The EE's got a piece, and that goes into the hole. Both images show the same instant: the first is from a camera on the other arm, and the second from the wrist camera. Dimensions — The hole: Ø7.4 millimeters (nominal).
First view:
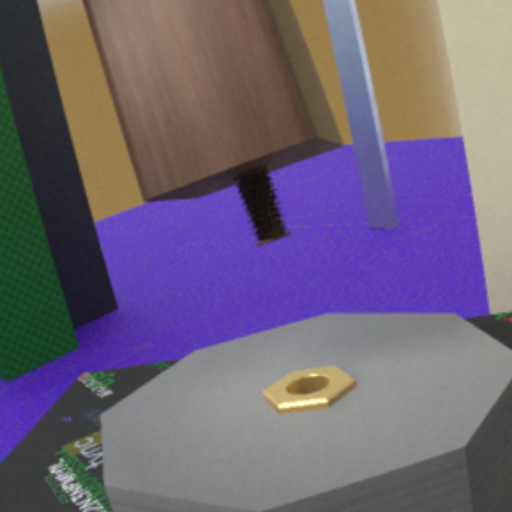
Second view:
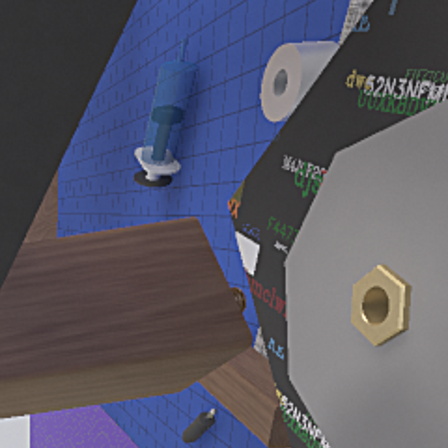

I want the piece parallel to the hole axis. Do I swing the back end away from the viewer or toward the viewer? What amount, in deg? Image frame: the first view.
toward, 13.0°

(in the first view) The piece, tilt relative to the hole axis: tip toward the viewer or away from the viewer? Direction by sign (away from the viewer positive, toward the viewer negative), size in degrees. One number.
-13.0

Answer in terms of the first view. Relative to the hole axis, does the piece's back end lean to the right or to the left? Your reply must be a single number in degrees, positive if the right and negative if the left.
-6.0

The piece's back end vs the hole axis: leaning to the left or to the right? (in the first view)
left

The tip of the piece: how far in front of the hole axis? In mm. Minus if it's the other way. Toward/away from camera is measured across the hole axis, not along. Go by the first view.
2

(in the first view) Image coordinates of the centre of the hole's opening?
(308, 384)

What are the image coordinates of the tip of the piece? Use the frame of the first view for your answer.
(273, 241)

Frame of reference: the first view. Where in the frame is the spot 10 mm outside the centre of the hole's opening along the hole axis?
(295, 327)

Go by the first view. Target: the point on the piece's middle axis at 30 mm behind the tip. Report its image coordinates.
(211, 57)

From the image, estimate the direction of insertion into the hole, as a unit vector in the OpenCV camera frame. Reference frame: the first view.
[0.21, 0.91, 0.35]

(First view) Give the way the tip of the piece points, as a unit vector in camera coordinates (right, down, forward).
[0.32, 0.94, 0.12]

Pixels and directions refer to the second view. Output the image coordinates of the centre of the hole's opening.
(374, 305)

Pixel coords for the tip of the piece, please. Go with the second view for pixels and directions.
(236, 301)

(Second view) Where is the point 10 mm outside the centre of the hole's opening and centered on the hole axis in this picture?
(319, 307)

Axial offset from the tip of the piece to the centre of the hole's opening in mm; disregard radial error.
25 mm

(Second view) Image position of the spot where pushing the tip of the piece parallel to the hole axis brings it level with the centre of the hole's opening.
(370, 296)

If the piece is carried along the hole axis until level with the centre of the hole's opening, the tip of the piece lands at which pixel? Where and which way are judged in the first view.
(307, 389)

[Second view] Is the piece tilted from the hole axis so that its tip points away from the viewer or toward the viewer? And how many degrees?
away, 12.9°

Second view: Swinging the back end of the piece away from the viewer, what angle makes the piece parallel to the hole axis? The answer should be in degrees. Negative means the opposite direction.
12.9
